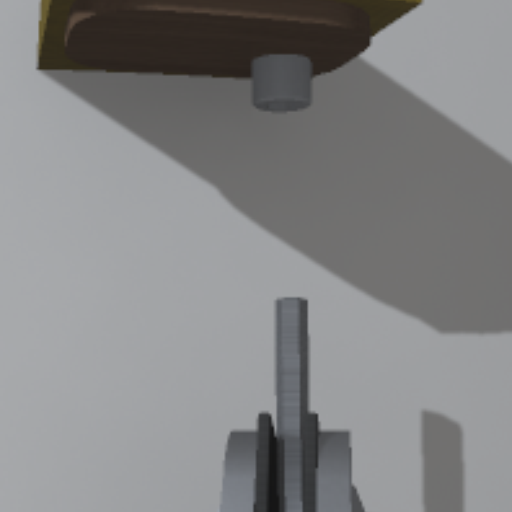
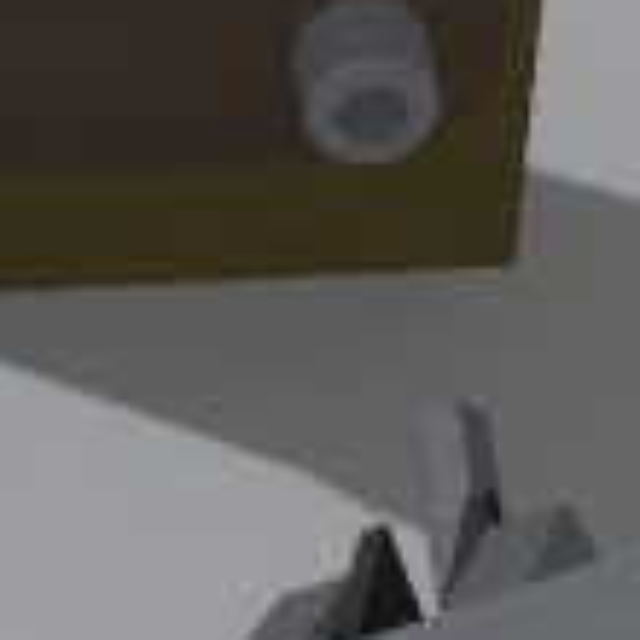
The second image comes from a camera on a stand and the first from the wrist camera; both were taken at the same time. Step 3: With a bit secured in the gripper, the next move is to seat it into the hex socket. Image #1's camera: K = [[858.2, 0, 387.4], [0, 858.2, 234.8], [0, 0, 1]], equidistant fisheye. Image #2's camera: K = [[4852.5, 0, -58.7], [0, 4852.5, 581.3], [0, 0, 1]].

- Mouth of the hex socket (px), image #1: (282, 106)
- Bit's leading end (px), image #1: (291, 298)
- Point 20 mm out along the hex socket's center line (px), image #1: (285, 237)
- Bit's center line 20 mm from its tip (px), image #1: (293, 431)
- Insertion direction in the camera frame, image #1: [-0.04, -1.00, 0.08]
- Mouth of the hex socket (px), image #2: (373, 115)
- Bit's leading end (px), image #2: (449, 424)
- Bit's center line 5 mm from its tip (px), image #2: (458, 480)
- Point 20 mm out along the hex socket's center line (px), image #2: (415, 317)
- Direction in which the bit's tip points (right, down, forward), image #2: [-0.03, -0.70, 0.71]
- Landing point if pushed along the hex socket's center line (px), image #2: (386, 123)
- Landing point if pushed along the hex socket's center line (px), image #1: (286, 107)

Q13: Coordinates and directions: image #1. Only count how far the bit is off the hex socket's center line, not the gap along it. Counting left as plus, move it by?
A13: 0.6 mm

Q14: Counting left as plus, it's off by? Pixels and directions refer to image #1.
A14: -0.6 mm

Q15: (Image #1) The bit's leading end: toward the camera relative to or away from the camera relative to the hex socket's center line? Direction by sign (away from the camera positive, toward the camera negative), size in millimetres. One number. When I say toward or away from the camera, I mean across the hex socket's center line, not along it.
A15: 1.0

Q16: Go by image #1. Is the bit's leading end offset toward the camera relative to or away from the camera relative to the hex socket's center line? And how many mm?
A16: 1.0 mm away

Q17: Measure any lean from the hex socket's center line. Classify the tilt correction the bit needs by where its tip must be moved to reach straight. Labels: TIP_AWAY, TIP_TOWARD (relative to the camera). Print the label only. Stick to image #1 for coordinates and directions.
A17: TIP_TOWARD

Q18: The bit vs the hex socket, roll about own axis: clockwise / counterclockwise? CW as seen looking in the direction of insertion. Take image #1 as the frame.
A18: Counterclockwise

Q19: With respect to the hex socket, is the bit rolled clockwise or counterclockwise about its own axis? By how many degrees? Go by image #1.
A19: 24° counterclockwise

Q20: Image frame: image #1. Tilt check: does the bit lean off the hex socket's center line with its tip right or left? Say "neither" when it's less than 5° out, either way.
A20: neither

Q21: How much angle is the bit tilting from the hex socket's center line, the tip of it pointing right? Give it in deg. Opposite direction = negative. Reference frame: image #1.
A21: 2
